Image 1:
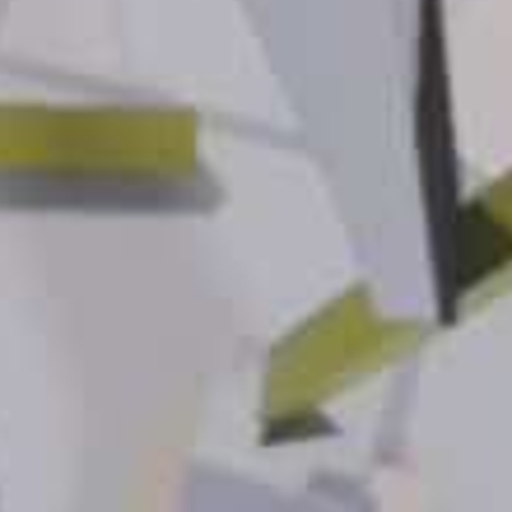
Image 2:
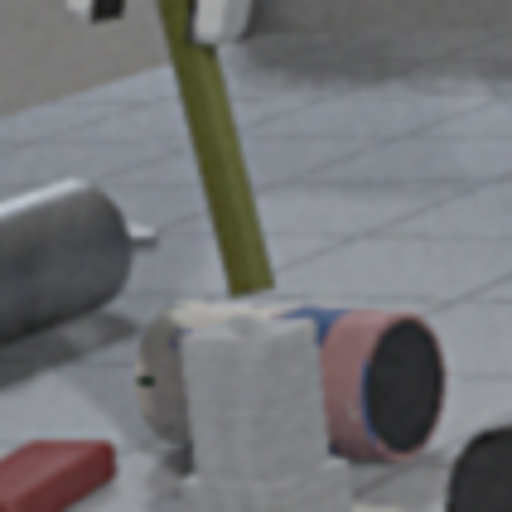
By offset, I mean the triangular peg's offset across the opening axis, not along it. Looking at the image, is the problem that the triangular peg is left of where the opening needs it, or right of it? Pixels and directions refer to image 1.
It's left of it.
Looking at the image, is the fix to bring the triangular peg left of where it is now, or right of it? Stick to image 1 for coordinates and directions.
The fix is to bring it right.
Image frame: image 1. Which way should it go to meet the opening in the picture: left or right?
Right
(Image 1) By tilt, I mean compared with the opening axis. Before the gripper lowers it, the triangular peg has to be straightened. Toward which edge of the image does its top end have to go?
Left
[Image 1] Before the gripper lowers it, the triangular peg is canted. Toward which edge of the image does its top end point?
Right
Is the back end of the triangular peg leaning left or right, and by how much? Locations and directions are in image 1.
Right, 16.2°
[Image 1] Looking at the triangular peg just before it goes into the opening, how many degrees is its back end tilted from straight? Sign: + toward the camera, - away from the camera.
+12.6°
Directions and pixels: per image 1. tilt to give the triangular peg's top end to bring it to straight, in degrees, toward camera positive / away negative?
-12.6°
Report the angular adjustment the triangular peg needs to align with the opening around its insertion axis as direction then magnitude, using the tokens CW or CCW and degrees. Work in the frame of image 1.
CW 11.8
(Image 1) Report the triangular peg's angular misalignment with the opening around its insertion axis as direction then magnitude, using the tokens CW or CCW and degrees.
CCW 11.8
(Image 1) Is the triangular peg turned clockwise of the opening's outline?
No.
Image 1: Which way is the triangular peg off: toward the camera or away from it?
Toward the camera, 0.7 mm.
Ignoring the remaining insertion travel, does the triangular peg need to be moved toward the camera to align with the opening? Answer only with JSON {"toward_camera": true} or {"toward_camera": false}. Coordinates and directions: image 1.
{"toward_camera": false}
